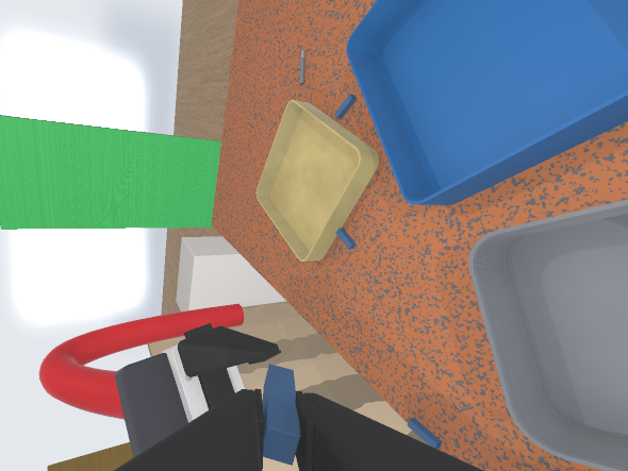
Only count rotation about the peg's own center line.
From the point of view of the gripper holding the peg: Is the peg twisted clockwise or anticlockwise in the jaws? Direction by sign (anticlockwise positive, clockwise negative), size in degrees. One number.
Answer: -11

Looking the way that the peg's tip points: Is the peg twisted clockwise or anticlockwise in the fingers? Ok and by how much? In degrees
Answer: clockwise, 11°

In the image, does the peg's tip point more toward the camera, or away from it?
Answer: away
